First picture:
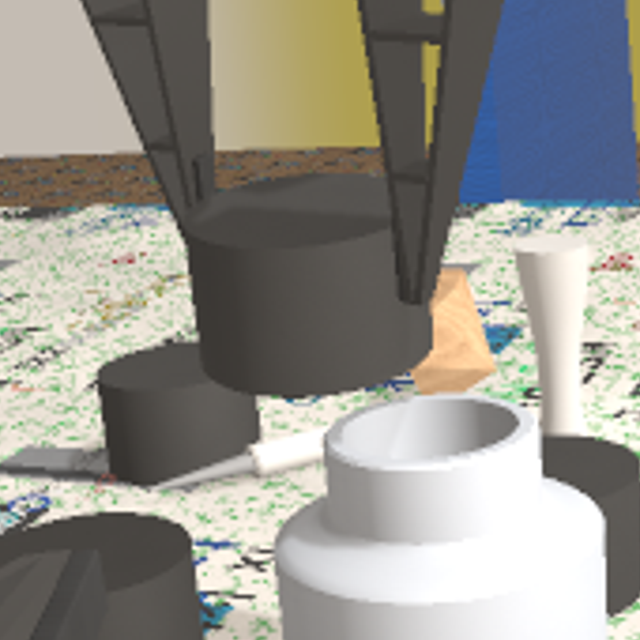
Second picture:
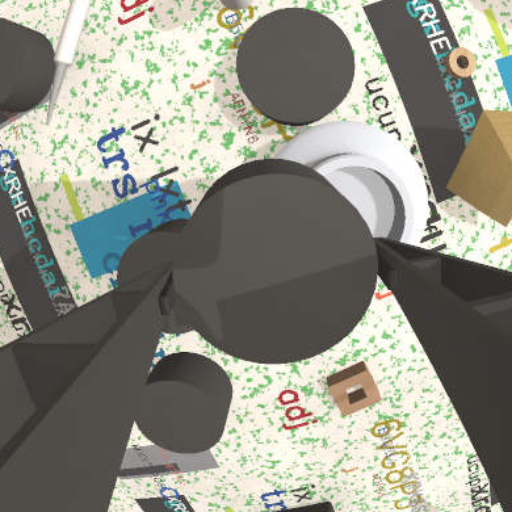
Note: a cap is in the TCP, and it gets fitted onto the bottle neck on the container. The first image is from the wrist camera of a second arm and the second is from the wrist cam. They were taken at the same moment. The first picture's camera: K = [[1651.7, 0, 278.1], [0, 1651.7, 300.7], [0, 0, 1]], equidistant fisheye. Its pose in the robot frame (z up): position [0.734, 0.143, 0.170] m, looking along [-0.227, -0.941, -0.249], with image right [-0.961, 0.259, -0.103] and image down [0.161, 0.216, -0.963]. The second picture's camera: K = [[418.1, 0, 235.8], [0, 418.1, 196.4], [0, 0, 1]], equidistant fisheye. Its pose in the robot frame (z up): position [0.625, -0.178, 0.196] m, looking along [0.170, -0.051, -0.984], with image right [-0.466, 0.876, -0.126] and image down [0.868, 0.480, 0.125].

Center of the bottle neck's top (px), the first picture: (430, 427)
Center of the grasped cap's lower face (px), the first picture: (317, 350)
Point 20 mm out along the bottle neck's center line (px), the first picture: (422, 329)
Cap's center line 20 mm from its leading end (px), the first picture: (307, 257)
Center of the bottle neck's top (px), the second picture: (354, 219)
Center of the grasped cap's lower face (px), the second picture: (271, 238)
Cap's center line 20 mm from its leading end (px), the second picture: (274, 261)
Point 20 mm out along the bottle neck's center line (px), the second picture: (364, 232)
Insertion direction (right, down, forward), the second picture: [0.13, -0.13, 0.98]
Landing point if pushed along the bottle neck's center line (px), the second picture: (273, 229)
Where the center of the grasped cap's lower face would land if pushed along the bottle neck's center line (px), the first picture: (323, 411)
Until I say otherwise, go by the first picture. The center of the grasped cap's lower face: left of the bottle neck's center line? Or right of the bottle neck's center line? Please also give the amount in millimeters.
Left, 21.1 mm
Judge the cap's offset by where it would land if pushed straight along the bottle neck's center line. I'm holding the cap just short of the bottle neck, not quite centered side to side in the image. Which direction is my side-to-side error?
Leftward.
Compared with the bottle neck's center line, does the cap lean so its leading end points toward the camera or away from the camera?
Away
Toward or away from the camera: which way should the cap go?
Toward the camera
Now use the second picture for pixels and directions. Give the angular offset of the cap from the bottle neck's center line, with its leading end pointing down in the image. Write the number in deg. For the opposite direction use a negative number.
-4
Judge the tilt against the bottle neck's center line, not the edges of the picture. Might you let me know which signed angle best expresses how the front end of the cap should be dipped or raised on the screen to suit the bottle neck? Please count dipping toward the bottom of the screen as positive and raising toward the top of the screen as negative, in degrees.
+4°
